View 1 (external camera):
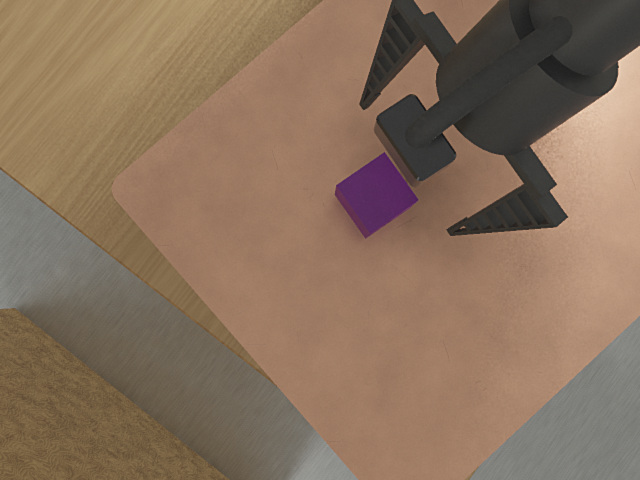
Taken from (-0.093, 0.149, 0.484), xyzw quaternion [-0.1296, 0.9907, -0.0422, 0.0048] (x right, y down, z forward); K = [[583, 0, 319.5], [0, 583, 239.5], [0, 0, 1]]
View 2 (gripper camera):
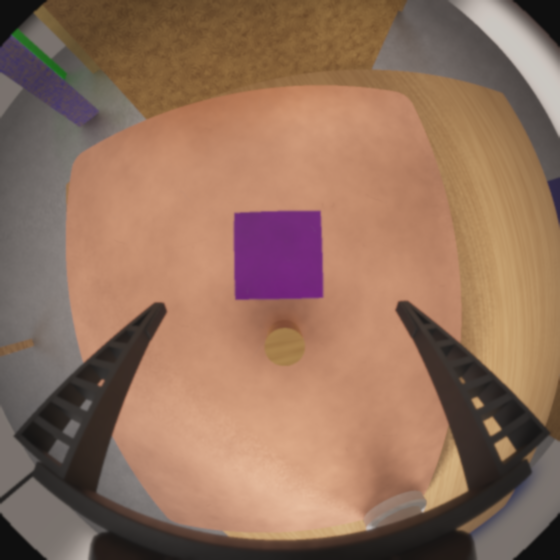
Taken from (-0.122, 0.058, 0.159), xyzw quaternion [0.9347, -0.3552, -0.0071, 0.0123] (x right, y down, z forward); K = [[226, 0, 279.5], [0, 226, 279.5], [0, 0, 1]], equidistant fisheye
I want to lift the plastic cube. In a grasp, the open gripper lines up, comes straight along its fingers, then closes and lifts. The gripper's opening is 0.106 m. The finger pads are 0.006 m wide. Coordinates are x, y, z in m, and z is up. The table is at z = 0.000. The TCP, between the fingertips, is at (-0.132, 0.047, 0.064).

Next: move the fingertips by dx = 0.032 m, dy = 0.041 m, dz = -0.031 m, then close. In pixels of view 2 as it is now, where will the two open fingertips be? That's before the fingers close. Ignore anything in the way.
(187, 213) and (364, 210)

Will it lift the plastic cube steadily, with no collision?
Yes
